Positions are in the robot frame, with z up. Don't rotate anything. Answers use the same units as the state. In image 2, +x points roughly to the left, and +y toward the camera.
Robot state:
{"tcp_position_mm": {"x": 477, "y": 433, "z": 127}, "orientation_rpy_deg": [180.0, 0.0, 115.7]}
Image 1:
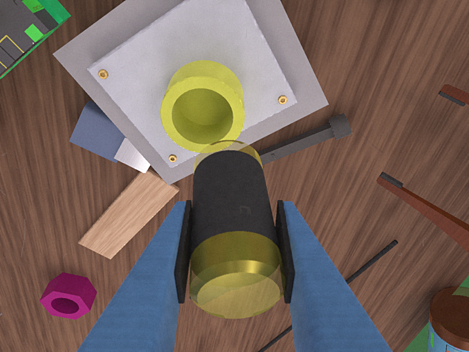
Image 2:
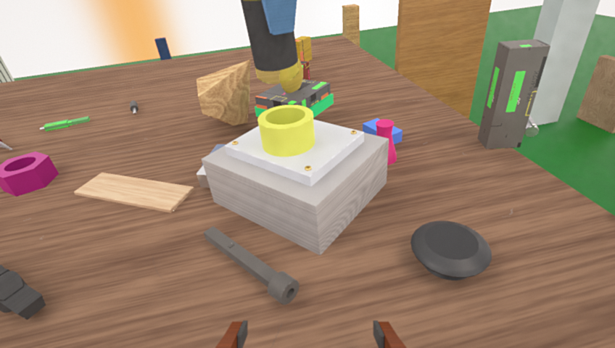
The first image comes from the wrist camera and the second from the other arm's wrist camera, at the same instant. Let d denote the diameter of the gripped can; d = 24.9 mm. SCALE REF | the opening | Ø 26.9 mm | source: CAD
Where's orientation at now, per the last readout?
[180.0, 0.0, 115.7]
